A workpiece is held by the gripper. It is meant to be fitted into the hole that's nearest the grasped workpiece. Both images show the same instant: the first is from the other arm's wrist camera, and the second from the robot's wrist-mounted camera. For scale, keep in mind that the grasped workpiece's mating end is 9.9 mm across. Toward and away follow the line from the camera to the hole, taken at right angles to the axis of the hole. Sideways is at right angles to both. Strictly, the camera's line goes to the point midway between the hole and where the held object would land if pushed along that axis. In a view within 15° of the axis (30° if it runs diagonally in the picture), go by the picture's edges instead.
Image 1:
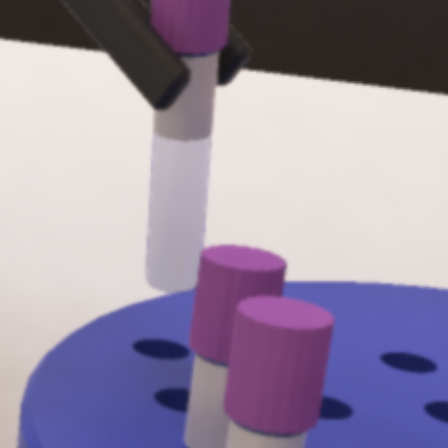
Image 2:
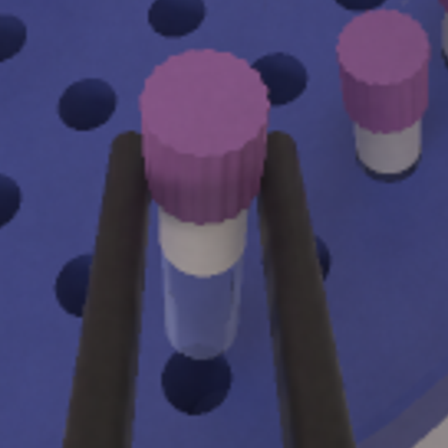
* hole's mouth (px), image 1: (161, 349)
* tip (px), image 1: (173, 281)
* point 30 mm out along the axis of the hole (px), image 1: (181, 188)
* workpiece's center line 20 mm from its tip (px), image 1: (179, 176)
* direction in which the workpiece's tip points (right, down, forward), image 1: [-0.01, 0.89, 0.45]
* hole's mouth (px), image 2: (196, 378)
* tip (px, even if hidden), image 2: (201, 327)
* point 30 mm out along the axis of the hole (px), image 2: (155, 311)
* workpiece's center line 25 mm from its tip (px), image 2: (202, 248)
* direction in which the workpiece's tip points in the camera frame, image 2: [0.00, 0.58, 0.81]
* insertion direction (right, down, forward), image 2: [0.17, 0.53, 0.83]
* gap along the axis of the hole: 14 mm
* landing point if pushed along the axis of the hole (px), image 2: (217, 357)
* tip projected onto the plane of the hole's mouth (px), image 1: (163, 357)

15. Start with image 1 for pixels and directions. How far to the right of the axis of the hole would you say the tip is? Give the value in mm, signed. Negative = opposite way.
1

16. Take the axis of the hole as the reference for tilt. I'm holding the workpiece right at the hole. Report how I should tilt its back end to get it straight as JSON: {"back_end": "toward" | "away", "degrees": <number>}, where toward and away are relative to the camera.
{"back_end": "away", "degrees": 10}

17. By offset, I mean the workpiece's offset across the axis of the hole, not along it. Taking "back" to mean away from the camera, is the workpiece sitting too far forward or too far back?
too far forward

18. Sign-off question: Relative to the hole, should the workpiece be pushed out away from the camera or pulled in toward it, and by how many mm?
Out away from the camera, 4 mm

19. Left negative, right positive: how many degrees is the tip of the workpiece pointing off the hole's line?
3°

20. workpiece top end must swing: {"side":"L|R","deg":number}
{"side":"R","deg":3}

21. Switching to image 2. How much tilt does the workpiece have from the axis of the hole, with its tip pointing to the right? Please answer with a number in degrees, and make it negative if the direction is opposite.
-10
